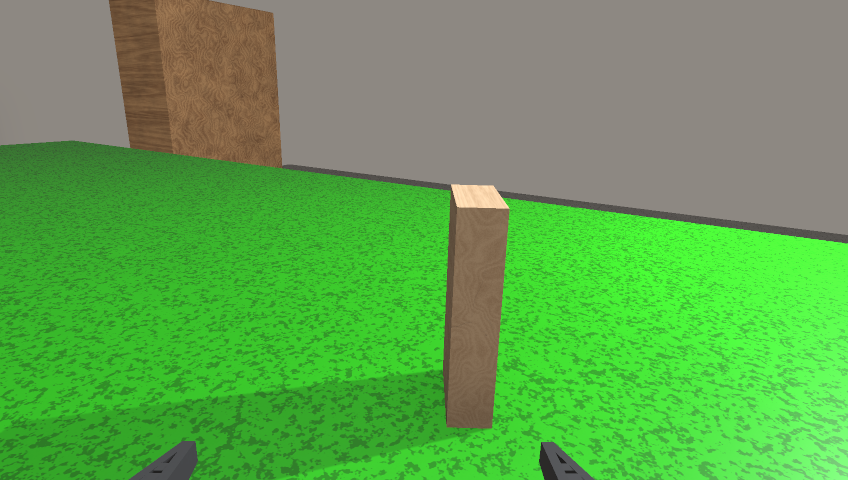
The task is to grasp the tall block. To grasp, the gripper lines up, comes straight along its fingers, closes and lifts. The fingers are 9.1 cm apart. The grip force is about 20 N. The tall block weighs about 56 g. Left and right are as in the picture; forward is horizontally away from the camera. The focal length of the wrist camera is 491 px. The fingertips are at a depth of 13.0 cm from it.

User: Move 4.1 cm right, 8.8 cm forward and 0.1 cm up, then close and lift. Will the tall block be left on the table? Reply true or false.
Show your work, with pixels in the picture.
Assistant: Open fingertips: (382, 308) and (588, 311)
Their height above the table: 5.1 cm
Way in: clear.
The fingers overlap it by 1.4 cm from their tips.
Width at the pads: 2.1 cm
Once gripped, the pads press on it head-on.
Weight: about 56 g
Center of mass: (470, 302)
The pads can hold that.
Answer: false
